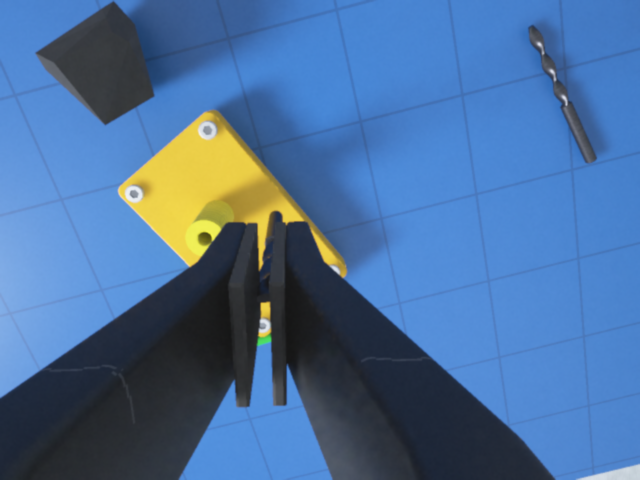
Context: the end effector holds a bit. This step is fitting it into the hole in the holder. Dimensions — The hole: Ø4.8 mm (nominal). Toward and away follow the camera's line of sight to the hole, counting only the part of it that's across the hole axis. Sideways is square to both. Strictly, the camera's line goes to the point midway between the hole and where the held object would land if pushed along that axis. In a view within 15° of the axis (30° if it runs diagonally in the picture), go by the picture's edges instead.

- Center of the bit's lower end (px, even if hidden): (276, 216)
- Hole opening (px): (204, 238)
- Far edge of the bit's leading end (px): (274, 221)
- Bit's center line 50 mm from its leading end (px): (268, 277)
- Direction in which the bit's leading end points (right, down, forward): [-0.06, -0.32, 0.95]
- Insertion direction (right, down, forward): [-0.06, -0.32, 0.95]
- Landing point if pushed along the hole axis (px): (276, 215)
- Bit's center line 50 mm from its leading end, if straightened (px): (269, 277)

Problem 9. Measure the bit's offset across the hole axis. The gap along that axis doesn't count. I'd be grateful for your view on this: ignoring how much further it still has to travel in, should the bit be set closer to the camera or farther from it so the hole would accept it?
farther

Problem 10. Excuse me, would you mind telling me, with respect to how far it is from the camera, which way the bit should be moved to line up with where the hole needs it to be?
Farther from the camera

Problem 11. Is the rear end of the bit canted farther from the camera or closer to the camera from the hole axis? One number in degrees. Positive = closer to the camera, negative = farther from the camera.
-0.1
